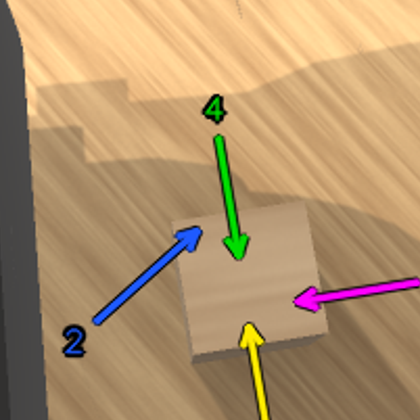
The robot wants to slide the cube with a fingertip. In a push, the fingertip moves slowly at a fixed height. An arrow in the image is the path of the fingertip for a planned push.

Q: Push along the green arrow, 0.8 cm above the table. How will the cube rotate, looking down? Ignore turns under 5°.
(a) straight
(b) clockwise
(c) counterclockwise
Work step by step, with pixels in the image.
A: The push goes from (218, 138) to (238, 255).
In the image, it goes mostly down.
The center of mass is at (244, 287).
The push's line passes through the center of mass.
Pushing down, through the center of mass, slides it with almost no turn.
Answer: a
